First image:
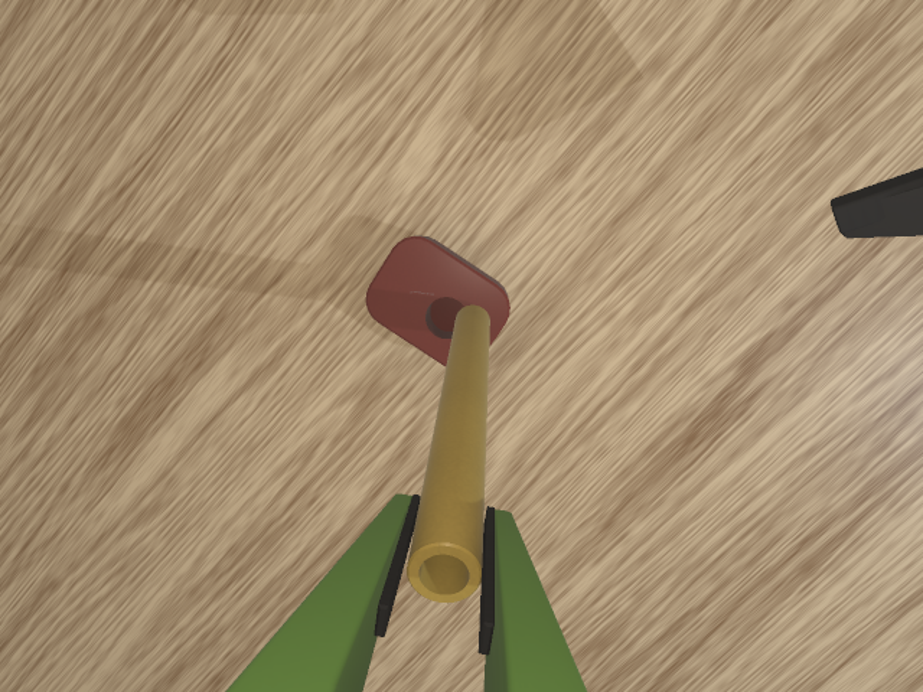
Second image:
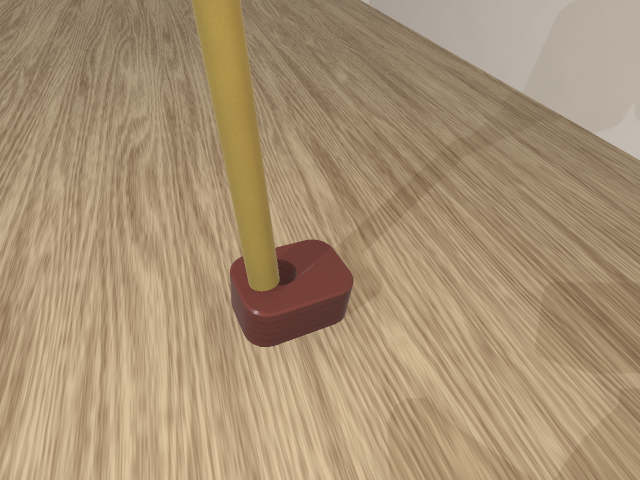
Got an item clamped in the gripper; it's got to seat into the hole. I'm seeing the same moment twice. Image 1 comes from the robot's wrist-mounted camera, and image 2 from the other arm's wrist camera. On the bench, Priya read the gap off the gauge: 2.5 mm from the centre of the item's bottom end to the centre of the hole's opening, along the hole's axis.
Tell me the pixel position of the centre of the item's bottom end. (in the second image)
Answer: (264, 280)
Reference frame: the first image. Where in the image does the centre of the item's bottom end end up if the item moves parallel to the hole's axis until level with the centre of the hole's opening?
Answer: (473, 320)
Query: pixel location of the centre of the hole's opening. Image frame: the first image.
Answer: (446, 318)
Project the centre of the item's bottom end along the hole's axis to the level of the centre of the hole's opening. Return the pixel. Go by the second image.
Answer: (264, 285)
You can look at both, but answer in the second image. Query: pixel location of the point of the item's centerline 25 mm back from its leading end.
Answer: (254, 226)
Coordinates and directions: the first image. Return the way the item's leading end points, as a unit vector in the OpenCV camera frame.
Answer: [0.06, -0.36, 0.93]
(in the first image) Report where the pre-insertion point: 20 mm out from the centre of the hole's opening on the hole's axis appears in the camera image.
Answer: (441, 326)
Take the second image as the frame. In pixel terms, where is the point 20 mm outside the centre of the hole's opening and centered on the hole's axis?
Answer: (281, 234)
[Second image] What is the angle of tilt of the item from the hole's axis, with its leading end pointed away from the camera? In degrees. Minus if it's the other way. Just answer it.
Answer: -6
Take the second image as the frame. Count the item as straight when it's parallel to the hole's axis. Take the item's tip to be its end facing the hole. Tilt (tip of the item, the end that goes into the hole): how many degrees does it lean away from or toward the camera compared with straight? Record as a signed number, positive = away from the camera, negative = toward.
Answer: -6°
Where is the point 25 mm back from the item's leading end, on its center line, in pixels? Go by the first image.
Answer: (469, 348)
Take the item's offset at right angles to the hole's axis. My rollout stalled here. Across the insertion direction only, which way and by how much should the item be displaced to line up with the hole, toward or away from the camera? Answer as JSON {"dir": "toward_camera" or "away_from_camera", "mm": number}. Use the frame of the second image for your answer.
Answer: {"dir": "away_from_camera", "mm": 7.3}
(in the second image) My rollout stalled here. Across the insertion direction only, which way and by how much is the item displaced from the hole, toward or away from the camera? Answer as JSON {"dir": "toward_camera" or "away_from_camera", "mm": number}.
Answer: {"dir": "toward_camera", "mm": 7.3}
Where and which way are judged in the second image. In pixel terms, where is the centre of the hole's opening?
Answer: (278, 272)
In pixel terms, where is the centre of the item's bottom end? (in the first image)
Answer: (472, 321)
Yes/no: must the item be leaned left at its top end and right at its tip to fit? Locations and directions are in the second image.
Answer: no
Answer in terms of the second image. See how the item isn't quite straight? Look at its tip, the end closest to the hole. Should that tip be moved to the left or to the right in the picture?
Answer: Left
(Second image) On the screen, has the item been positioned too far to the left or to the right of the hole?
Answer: It has been positioned too far to the left.
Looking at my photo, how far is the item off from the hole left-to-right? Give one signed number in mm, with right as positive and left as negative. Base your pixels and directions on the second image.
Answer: -5.5 mm
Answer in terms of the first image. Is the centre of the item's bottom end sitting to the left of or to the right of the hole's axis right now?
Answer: Right
